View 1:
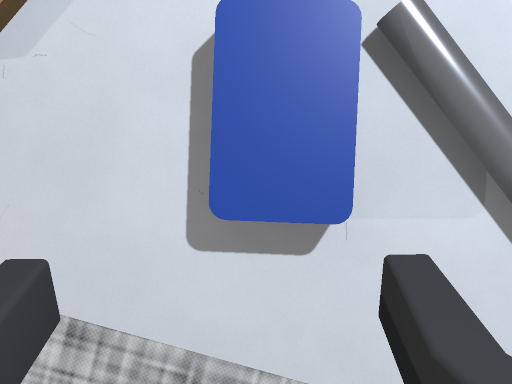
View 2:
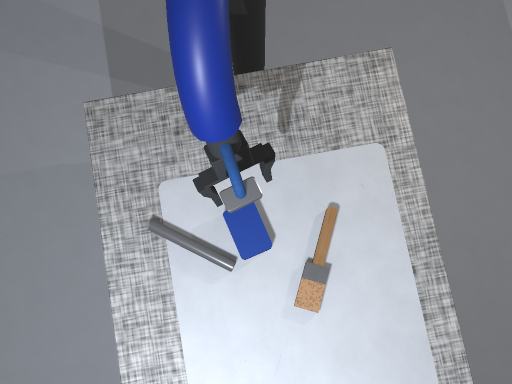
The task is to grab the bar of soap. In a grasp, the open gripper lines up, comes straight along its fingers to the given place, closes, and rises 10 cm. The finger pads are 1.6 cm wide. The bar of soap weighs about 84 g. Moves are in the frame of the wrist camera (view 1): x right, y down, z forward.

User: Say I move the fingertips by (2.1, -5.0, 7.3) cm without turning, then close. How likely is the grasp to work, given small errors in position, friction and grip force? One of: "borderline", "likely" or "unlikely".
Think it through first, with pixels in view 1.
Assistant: Open fingertips: (197, 112) and (385, 109)
Their height above the table: 2.4 cm
Way in: clear.
The fingers overlap it by 0.3 cm from their tips.
Width at the pads: 5.3 cm
Once gripped, the pads press on it about 5° from head-on.
Weight: about 84 g
Center of mass: (283, 114)
The pads can hold that.
Answer: likely

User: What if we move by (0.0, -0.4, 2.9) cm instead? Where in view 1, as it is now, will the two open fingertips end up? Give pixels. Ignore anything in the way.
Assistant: (101, 254) and (354, 250)

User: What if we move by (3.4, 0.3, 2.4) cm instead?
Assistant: (222, 283) and (485, 280)

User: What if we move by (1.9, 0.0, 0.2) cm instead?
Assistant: (148, 289) and (467, 285)

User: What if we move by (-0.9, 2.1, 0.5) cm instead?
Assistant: (24, 380) and (333, 378)

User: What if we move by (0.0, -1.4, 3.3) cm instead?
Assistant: (104, 217) and (350, 213)

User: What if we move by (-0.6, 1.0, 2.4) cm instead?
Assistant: (70, 310) and (331, 307)
